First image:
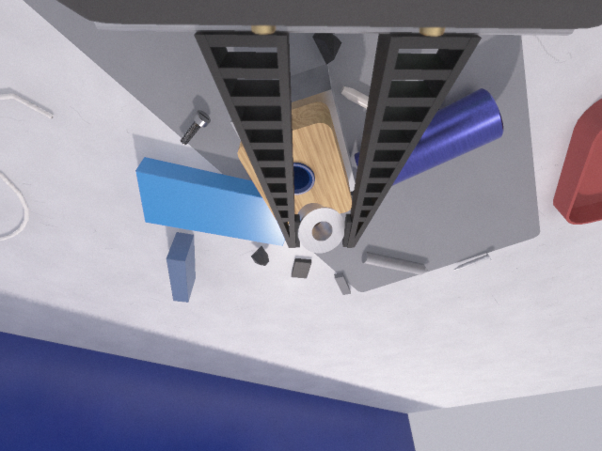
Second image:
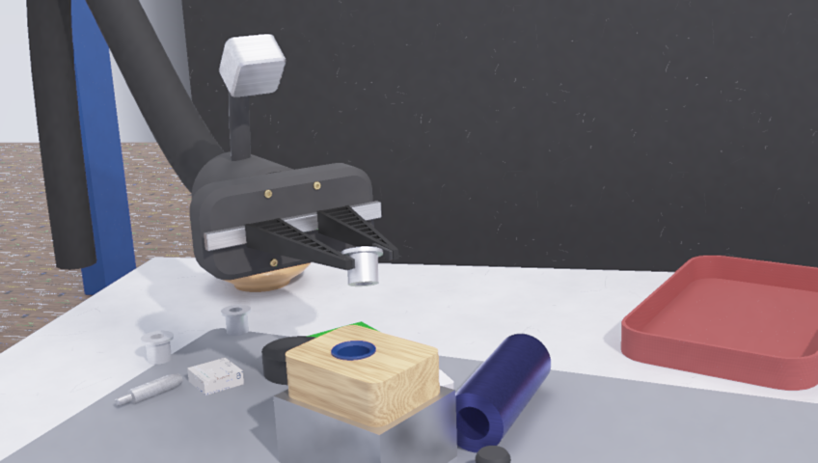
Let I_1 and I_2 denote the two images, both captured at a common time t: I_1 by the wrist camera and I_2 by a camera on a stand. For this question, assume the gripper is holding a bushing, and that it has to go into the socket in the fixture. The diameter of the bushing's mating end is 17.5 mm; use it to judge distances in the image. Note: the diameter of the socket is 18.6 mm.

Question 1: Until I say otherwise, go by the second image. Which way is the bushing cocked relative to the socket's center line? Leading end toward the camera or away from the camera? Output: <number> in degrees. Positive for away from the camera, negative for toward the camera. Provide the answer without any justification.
-29

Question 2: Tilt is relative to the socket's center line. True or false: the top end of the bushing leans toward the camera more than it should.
False

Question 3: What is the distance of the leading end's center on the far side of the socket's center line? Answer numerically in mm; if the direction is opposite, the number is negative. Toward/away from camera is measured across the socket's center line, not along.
7.1
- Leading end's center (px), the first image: (312, 218)
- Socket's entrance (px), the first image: (294, 180)
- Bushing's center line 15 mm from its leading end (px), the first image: (320, 228)
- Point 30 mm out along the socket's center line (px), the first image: (293, 214)
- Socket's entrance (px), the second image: (353, 348)
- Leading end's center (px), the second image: (363, 283)
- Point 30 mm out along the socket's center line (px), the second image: (350, 298)
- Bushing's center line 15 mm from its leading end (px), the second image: (362, 257)
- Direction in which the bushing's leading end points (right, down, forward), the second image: [0.07, 0.97, -0.23]
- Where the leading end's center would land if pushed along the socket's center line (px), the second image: (366, 343)
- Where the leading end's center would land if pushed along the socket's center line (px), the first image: (311, 177)

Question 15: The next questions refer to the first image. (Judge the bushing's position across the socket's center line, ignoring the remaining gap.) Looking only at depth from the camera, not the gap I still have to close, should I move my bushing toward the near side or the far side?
Toward the far side.

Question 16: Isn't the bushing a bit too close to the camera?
Yes
